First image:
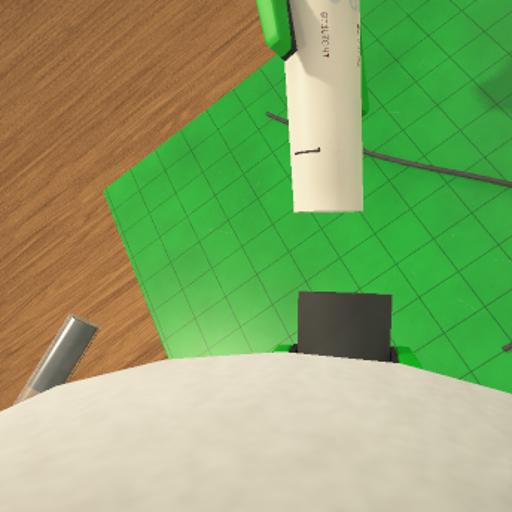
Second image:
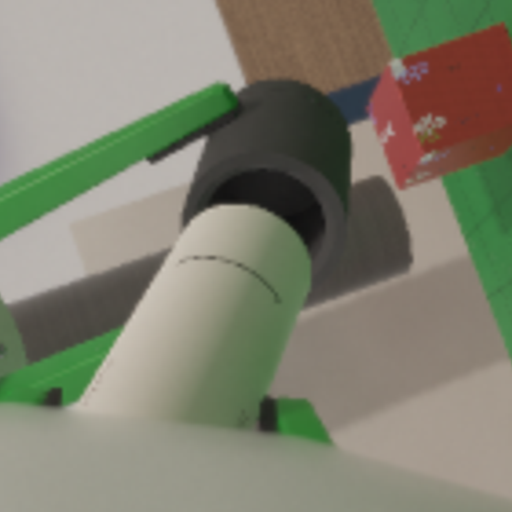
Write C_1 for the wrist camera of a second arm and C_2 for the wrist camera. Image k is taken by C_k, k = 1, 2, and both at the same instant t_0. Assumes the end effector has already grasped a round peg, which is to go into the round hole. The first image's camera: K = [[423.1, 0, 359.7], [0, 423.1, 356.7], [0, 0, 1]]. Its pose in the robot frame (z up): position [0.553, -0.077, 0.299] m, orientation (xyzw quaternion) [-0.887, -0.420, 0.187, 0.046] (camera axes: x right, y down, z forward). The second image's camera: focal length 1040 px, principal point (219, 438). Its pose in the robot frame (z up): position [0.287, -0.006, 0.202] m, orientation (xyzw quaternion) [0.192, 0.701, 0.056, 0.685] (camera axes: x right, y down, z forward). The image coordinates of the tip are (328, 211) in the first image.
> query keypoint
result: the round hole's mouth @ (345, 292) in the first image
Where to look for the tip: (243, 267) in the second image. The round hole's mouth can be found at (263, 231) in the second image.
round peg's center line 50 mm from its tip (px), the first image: (322, 41)
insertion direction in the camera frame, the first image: [-0.03, 0.99, 0.16]
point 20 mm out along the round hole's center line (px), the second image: (253, 282)
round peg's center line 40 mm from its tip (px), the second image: (172, 409)
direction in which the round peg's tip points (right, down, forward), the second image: [0.27, -0.63, 0.73]
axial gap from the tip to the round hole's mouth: 27.5 mm
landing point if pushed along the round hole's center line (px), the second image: (259, 196)
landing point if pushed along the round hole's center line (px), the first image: (327, 292)
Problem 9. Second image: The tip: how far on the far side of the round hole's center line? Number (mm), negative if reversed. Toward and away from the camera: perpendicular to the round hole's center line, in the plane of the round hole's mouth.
-7.0
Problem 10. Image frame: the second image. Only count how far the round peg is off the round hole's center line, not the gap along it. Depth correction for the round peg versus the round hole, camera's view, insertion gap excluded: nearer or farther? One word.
farther
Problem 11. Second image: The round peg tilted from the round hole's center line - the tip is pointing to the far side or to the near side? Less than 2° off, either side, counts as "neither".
near side
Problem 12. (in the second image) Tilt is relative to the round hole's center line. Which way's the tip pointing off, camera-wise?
Toward the camera.
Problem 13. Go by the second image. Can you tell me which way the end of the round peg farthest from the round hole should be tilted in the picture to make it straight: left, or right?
Right
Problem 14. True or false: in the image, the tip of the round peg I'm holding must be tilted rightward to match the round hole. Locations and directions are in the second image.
False
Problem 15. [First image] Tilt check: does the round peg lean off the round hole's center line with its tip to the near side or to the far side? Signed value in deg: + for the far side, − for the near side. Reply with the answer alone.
8
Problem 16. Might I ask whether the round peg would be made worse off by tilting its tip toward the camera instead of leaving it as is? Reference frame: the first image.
No
